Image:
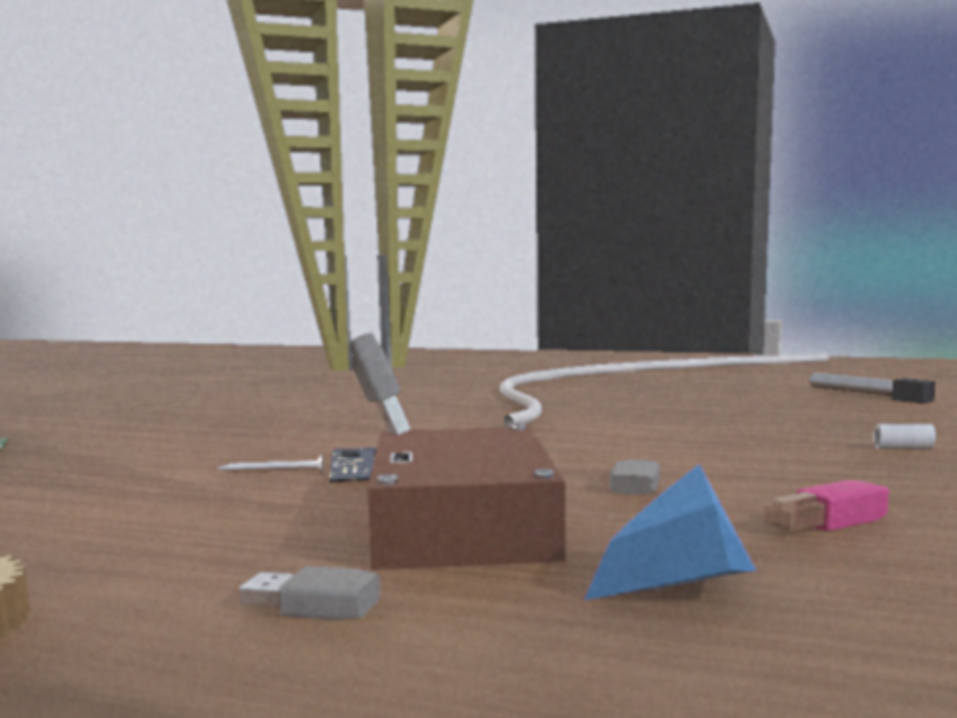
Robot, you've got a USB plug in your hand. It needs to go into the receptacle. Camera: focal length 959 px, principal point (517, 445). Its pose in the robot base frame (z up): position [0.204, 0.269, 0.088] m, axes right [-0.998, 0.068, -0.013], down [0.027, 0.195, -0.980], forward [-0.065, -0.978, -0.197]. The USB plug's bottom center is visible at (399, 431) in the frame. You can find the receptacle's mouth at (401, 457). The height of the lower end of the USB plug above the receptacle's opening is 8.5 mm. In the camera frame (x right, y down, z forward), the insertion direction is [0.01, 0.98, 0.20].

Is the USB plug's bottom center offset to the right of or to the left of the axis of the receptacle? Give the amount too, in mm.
left, 0.2 mm

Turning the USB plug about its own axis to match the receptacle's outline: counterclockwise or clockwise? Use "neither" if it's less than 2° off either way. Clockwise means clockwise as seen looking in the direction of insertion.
clockwise

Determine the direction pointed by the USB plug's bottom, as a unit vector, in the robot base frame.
[-0.37, 0.00, -0.93]

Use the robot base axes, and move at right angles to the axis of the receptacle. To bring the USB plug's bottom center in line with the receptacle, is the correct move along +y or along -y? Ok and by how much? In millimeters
Hard to tell from this view: probably between 3.0 mm -y and 10.0 mm +y. I'd look again from closer, or from another side.

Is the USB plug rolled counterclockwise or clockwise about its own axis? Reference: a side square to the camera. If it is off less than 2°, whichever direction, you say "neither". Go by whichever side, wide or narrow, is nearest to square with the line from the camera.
counterclockwise

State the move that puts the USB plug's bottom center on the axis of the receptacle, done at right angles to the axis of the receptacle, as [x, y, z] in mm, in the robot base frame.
[-0.2, 0.0, 0.0]

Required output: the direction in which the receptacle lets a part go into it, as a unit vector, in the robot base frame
[0.00, 0.00, -1.00]
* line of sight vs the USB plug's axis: 82°
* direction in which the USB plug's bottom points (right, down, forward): [0.38, 0.90, 0.21]
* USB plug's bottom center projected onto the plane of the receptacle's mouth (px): (400, 457)
